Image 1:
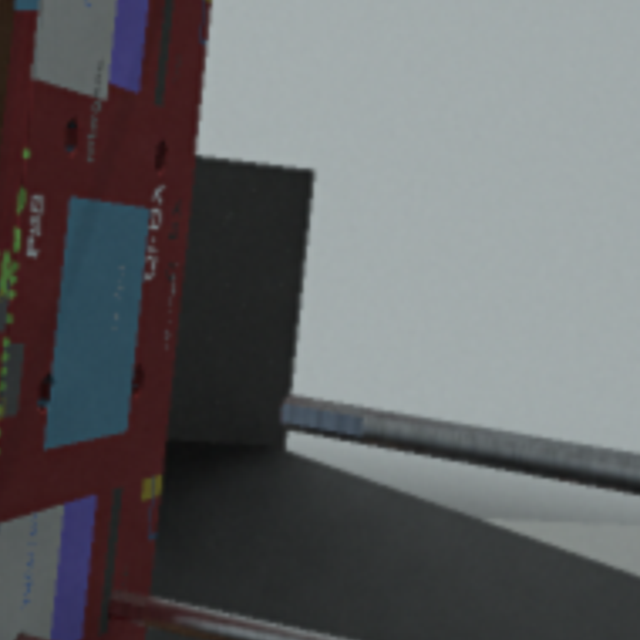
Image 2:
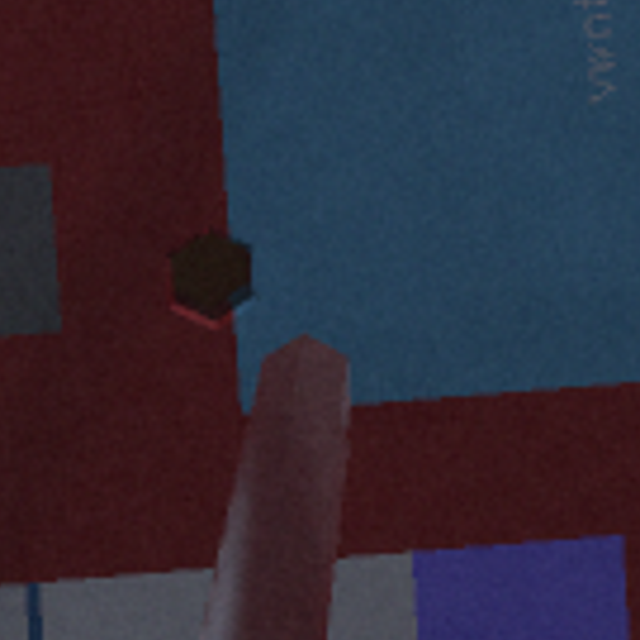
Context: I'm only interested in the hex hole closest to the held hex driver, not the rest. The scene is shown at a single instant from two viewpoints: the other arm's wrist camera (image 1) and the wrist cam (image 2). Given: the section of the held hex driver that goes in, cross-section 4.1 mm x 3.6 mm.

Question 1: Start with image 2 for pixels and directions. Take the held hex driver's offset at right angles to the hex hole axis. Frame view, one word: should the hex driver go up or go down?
down
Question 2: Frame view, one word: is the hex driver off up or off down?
up
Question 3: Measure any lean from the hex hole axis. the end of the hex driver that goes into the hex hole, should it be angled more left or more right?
left
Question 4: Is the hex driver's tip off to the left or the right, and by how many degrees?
The right, 9°
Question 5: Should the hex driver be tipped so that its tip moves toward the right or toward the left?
Its tip should move toward the left.
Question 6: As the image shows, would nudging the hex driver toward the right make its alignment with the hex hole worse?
Yes
